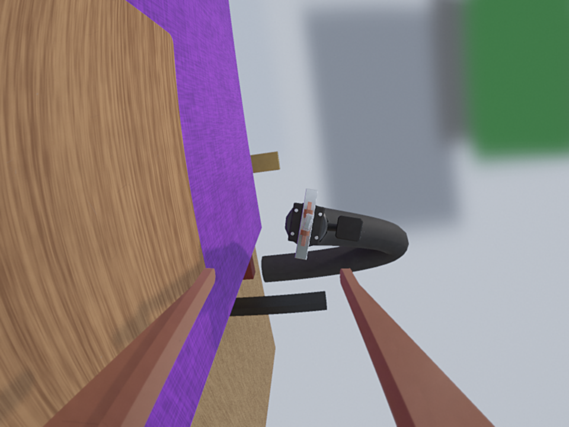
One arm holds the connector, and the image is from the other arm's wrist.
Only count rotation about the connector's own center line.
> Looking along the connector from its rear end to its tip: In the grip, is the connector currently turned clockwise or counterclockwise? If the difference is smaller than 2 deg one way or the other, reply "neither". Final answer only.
counterclockwise

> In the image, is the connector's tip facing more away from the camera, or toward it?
toward

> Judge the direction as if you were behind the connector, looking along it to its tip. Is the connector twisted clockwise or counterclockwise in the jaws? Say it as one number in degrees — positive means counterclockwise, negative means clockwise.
10

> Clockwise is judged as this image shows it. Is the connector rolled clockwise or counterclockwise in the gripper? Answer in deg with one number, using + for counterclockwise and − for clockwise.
-10
